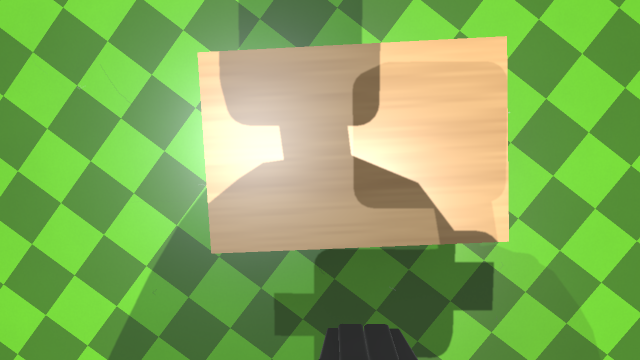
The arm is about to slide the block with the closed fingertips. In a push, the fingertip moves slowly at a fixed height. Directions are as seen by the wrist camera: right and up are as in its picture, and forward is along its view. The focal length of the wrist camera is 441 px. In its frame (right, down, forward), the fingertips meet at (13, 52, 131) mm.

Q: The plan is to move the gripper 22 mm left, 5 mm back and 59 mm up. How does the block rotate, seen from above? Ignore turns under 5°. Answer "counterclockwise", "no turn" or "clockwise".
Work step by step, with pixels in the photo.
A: The push goes from (363, 354) to (287, 155).
In the photo, it goes mostly up.
The center of mass is at (350, 146).
The push's line passes left of the center of mass.
Pushing up, left of the center of mass, turns it clockwise.
Answer: clockwise

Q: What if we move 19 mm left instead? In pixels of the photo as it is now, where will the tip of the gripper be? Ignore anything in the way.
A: (298, 354)

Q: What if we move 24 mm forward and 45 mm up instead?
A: (356, 199)
